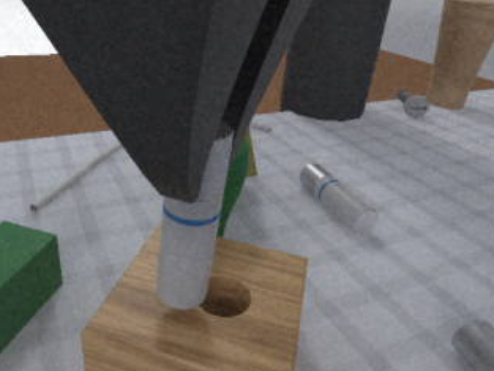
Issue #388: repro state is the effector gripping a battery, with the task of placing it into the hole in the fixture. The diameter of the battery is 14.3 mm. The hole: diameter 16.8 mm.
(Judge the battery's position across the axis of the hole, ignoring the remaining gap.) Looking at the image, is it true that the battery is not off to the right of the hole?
Yes

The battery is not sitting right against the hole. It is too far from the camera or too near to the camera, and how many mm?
Too near to the camera, by 6.5 mm.

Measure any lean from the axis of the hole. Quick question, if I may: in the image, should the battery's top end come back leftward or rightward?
It should come back 3.5° leftward.
